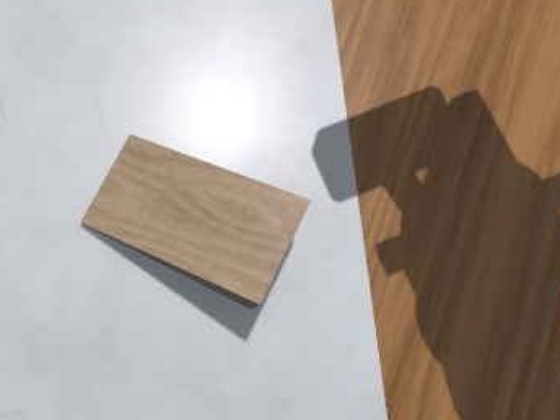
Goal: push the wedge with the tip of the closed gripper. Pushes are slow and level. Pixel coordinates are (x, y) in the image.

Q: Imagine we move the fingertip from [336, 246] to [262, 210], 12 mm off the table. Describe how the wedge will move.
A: It slides, and turns counterclockwise by about 20° (seen from above).
